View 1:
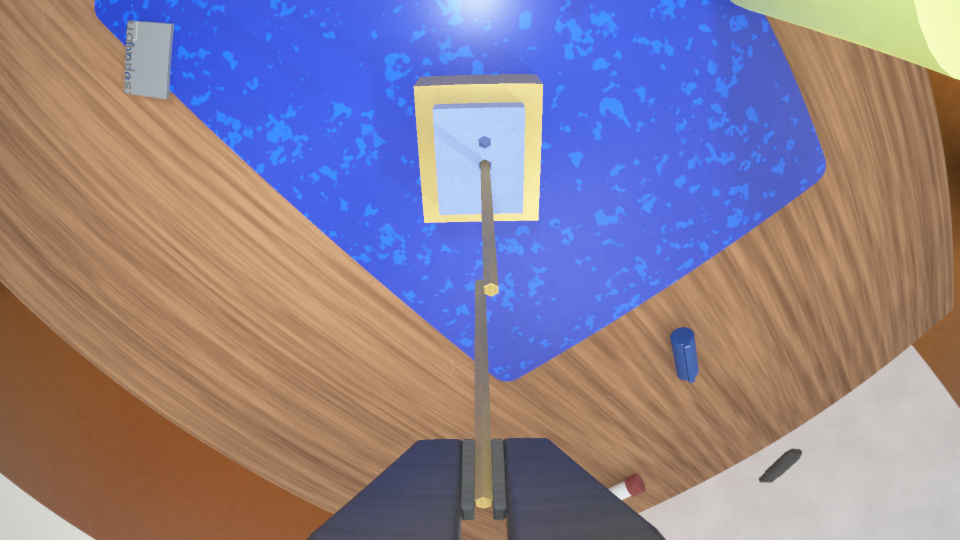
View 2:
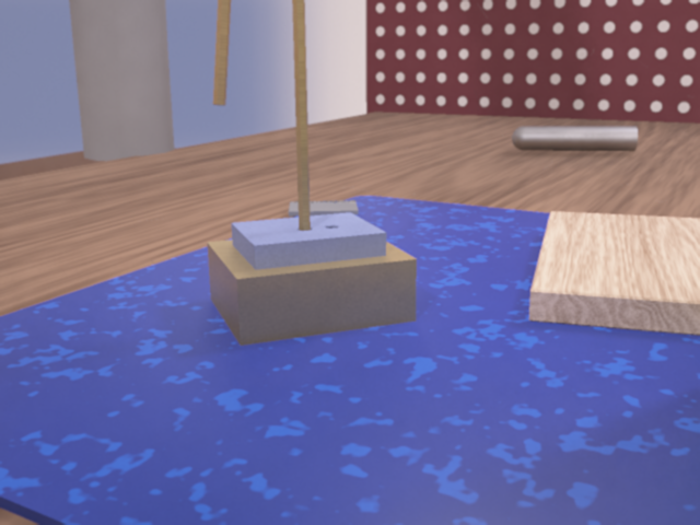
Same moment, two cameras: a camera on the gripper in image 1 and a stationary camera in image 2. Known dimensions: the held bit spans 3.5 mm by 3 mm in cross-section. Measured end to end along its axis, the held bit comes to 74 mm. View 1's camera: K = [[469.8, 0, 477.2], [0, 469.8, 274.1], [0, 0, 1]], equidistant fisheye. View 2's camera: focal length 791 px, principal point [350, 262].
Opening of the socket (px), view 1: [484, 142]
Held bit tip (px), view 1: [480, 283]
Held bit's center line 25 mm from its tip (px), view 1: [481, 334]
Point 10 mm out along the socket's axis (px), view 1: [485, 152]
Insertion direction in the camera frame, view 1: [0.00, -0.56, 0.83]
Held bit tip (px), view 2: [219, 105]
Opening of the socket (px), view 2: [331, 226]
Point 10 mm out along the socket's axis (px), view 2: [331, 192]
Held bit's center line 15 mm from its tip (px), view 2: [222, 47]
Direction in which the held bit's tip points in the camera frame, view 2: [-0.09, 0.97, 0.23]
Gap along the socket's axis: 35.7 mm
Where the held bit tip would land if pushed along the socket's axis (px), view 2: [226, 234]
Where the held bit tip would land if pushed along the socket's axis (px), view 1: [479, 225]

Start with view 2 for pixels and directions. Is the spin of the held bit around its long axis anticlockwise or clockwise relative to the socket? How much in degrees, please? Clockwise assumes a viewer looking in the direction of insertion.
0°

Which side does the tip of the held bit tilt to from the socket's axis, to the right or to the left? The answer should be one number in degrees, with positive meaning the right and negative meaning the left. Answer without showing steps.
-6

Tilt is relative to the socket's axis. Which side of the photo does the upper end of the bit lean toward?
The right.

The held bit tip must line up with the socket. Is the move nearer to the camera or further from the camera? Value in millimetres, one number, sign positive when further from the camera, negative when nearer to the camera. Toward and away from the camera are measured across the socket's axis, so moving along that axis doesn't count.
5.6

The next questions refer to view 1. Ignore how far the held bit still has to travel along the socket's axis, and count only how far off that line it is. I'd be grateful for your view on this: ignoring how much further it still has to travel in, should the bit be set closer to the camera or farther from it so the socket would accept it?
closer

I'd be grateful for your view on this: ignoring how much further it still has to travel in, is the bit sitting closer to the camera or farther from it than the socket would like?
farther

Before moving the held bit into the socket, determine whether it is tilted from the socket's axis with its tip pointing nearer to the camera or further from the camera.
Further
